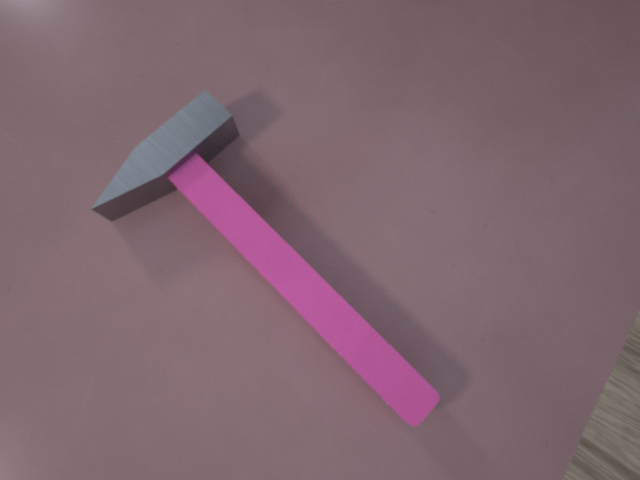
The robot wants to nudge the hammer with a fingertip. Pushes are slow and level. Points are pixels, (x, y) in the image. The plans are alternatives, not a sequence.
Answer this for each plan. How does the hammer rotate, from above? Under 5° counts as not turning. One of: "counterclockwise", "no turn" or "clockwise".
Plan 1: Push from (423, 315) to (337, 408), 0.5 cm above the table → clockwise
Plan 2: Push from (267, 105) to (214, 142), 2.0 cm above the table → no turn
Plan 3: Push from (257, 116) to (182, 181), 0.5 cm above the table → no turn
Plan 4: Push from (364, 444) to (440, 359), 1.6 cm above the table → counterclockwise
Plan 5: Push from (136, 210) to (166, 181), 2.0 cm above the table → no turn
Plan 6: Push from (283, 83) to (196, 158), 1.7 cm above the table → no turn
